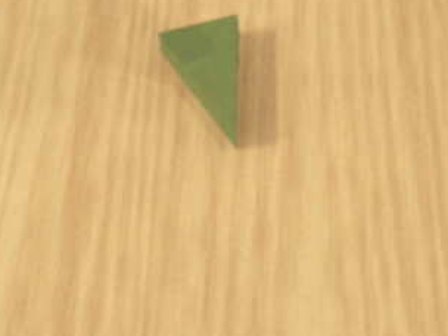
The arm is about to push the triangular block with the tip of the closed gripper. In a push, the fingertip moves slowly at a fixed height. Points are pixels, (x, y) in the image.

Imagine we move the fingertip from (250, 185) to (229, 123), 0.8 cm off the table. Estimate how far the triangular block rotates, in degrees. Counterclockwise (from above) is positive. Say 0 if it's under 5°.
0
